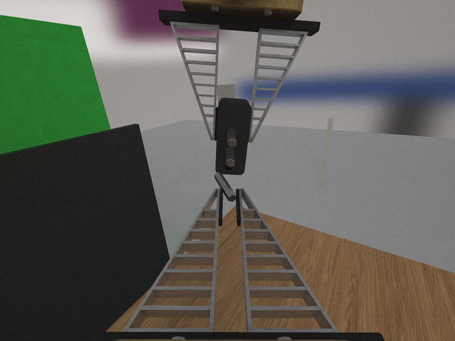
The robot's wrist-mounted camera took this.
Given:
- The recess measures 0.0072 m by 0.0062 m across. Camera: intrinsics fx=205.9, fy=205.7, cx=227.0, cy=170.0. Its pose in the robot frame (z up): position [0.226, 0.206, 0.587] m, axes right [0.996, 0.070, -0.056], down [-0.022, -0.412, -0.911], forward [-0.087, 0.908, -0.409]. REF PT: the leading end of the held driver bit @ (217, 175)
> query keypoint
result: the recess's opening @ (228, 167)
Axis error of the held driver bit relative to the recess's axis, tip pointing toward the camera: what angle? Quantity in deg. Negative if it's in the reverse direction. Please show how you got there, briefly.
Tip at (217, 175)
30 mm back along its center line: (232, 197)
If it were straight, that would be at (215, 197)
The difference has a component of 1.0 px away from the camera
At about 1.23 px/mm, that's 1.0 / 1.23 = 0.8 mm
Its rear end leans asin(0.8 / 30) = 2° that way, so its tip points toward the camera
So: 2
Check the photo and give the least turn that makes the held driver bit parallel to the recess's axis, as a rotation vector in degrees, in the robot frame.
[-4, 1, -21]
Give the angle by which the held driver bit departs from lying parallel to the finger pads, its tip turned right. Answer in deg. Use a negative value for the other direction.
-21
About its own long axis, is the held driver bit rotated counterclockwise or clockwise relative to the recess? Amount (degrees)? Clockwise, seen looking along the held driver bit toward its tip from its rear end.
Unclear from this view: probably between 16° clockwise and 17° counterclockwise. I'd look again from closer, or from another side.
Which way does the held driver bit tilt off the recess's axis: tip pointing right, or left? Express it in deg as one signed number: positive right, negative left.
-21
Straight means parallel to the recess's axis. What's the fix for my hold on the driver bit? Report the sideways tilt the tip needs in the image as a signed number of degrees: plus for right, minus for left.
21°
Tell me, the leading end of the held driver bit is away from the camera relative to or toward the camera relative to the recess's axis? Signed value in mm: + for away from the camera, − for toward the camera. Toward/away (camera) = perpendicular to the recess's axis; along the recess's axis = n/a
1.2
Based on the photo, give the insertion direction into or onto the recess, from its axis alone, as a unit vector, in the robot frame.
[-0.07, 1.00, 0.07]
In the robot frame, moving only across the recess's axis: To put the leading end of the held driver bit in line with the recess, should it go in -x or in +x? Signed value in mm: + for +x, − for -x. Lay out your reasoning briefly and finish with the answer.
Move right ≈ 8.7 mm, along [0.99, 0.07, -0.10]
Move away from the camera ≈ -1.2 mm, along [-0.10, 0.06, -0.99]
x: 8.7 × 0.99 + -1.2 × -0.1 = 8.7 mm
So: 8.7
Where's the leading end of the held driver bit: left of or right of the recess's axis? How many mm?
Left, 8.7 mm
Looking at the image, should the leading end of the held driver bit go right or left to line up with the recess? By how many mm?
Right, 8.7 mm
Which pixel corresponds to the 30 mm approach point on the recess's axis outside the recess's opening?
(229, 186)
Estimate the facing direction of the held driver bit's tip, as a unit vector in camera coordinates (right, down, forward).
[-0.36, -0.48, 0.80]
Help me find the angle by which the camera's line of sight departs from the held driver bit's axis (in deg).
36°
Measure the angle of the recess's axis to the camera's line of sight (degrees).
27°
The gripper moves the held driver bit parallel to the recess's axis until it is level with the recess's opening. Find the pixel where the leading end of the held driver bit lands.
(218, 168)
